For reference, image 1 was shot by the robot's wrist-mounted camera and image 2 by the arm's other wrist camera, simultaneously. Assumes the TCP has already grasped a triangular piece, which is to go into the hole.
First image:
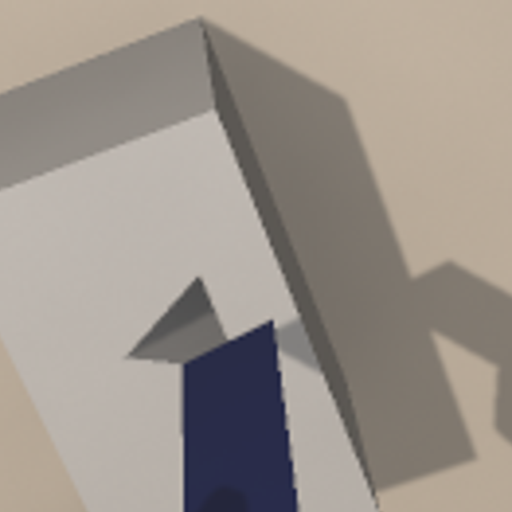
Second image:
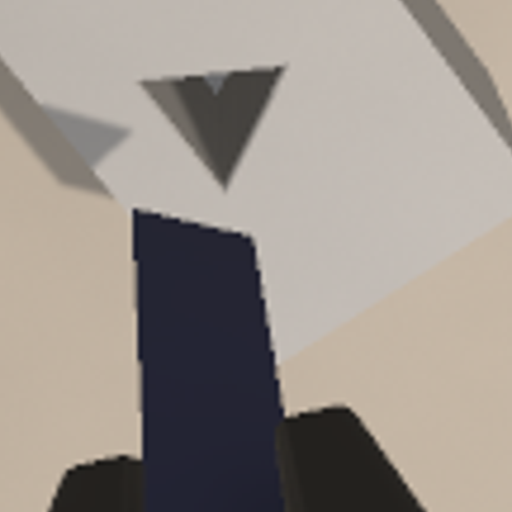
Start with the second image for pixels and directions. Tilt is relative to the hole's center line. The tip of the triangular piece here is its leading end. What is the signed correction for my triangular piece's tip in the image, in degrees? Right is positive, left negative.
2°

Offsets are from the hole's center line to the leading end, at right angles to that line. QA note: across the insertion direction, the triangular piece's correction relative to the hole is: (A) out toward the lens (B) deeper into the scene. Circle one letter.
A

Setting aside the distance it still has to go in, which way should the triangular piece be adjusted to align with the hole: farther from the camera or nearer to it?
Nearer

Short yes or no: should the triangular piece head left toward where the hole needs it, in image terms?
No

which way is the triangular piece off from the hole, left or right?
left

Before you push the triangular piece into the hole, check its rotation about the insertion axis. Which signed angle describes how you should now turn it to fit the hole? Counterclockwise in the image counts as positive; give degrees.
+22°

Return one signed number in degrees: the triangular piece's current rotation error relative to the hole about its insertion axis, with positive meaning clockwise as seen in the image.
22
